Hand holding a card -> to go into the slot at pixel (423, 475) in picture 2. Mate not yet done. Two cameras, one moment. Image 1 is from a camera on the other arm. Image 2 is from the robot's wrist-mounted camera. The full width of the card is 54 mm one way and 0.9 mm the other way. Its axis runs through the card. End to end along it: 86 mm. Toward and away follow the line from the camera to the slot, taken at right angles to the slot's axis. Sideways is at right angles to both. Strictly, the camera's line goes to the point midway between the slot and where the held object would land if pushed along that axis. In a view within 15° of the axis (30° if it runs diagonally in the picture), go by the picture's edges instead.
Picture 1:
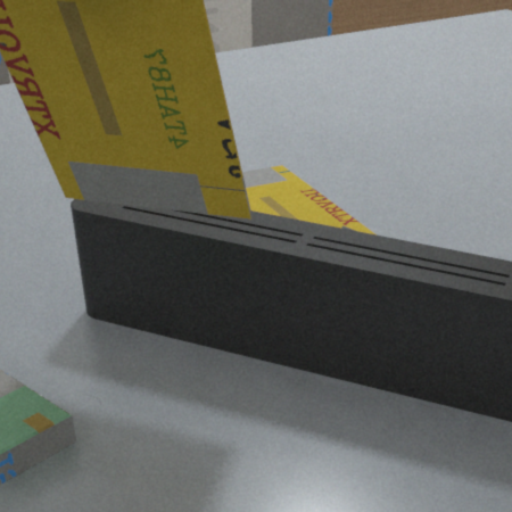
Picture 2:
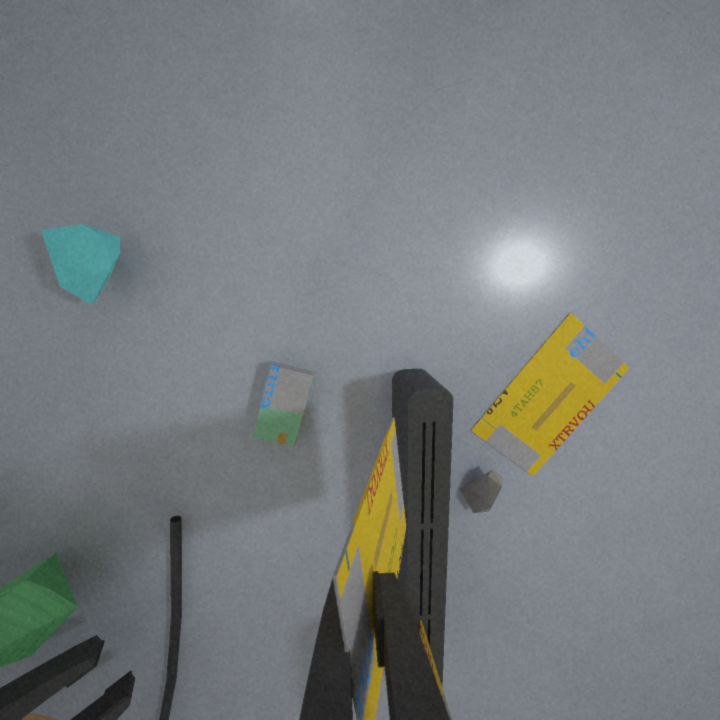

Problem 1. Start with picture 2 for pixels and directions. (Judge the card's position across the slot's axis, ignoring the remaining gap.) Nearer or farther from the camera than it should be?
nearer

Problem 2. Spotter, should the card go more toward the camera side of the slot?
No

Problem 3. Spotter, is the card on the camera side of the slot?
Yes

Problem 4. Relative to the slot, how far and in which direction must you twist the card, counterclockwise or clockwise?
Twist it 5.6° clockwise.

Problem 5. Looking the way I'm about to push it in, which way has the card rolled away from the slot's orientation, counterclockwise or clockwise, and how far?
Counterclockwise, 5.6°.

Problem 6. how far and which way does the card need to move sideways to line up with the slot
9.7 mm right

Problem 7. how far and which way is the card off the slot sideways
9.7 mm left

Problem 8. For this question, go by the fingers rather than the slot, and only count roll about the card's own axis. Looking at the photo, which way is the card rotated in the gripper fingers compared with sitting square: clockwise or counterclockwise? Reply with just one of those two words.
counterclockwise

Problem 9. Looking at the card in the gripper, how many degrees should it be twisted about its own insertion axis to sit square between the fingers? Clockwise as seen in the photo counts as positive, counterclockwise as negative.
5.6°

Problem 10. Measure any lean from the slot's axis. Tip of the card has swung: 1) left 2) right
2
